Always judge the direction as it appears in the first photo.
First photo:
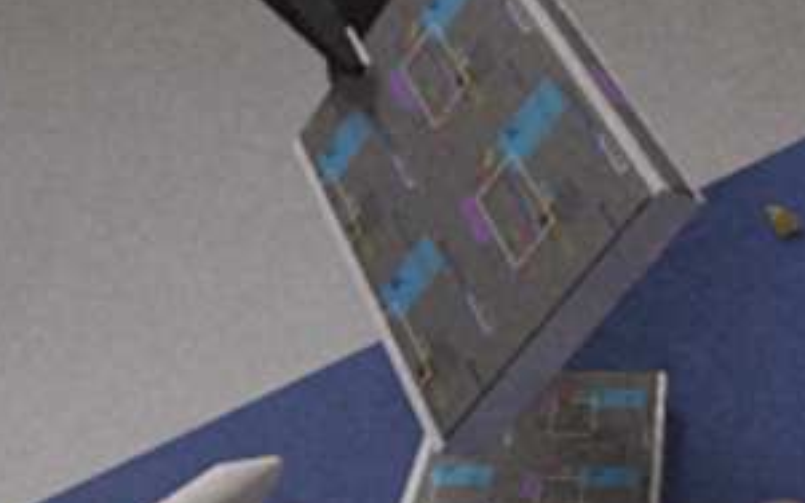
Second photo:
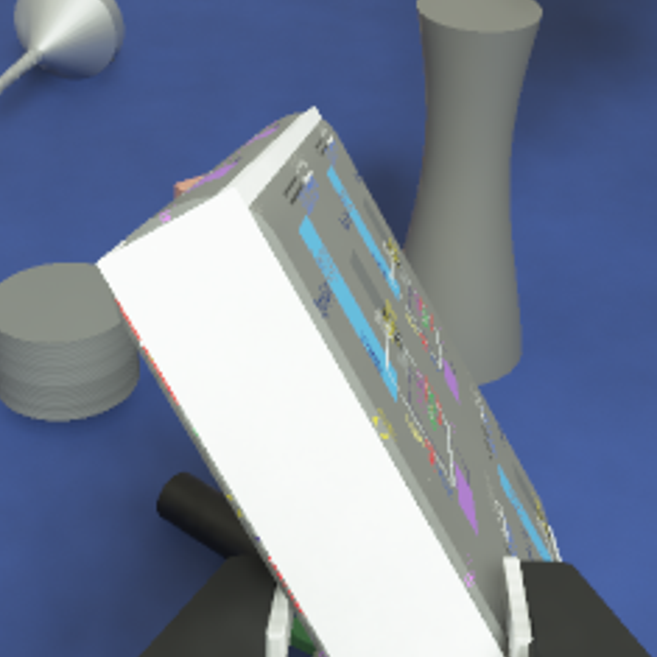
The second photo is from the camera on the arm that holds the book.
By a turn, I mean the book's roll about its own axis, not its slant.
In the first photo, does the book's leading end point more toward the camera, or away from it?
Toward

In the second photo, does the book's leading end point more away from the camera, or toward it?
Away

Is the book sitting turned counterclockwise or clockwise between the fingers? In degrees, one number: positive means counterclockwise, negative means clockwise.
-30
